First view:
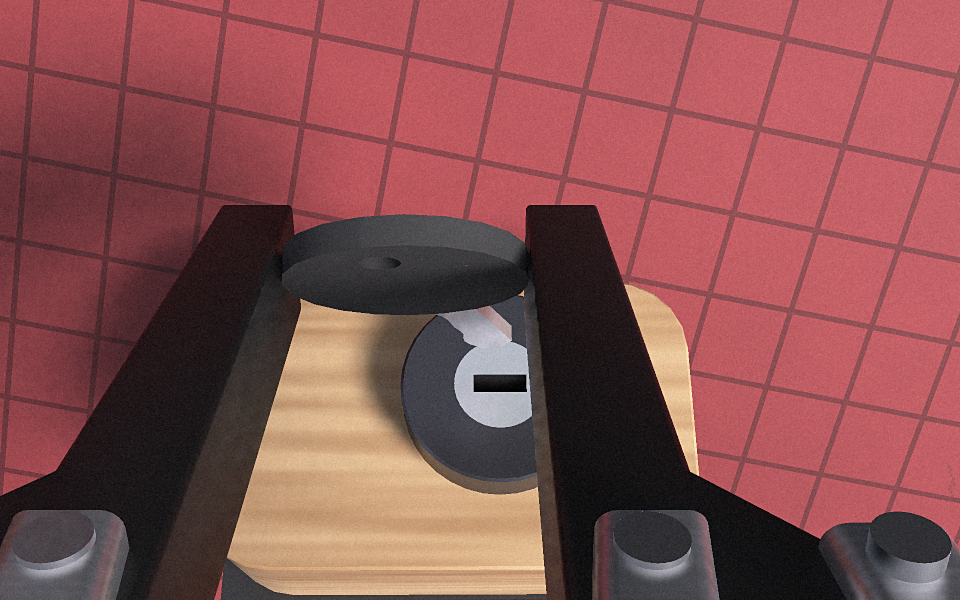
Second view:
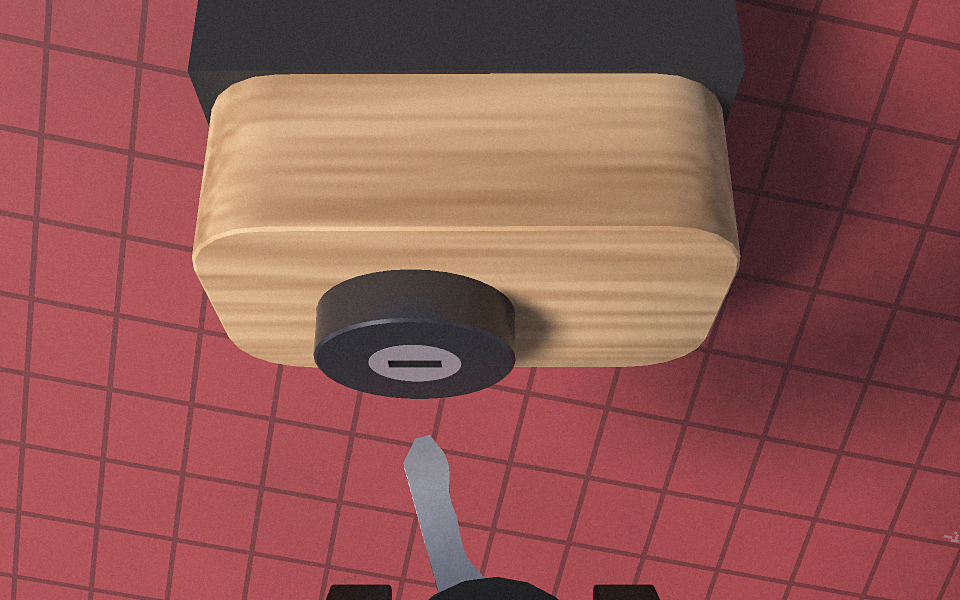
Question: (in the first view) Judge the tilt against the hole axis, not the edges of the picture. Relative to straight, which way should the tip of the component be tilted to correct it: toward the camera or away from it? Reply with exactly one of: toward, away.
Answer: toward
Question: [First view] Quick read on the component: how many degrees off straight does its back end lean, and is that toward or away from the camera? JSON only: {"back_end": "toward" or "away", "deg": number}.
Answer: {"back_end": "toward", "deg": 9.4}
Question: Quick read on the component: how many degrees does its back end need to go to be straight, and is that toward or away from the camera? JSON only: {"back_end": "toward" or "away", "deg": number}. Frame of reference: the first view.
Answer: {"back_end": "away", "deg": 9.4}
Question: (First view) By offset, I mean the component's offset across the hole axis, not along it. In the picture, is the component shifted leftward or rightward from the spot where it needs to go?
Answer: It's shifted leftward.
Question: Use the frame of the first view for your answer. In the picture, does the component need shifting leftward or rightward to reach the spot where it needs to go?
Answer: It needs shifting rightward.
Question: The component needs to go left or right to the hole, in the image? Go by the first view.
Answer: Right
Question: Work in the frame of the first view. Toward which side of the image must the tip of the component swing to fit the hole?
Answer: Left
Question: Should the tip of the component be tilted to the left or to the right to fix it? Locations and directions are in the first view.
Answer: The tip should be tilted to the left.
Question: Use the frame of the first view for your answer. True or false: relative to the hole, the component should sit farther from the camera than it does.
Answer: False
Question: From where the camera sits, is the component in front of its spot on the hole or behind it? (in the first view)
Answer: behind
